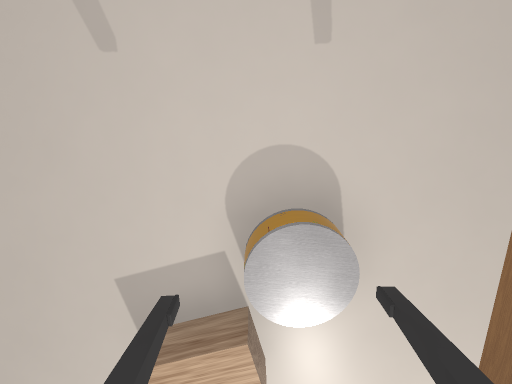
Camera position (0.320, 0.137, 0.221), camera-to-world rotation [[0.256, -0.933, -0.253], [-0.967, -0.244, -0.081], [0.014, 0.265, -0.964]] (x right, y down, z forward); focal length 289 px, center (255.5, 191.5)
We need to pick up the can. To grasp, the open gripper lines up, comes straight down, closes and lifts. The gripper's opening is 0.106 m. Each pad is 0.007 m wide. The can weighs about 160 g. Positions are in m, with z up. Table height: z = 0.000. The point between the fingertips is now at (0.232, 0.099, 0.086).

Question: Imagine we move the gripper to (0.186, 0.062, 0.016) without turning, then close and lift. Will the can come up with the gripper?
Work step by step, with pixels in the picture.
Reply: Open fingertips: (234, 303) and (362, 297)
Their height above the table: 0.016 m
Way in: clear.
The fingers overlap it by 0.019 m from their tips.
They only catch its edge, so the first finger pushes it aside.
Answer: No.
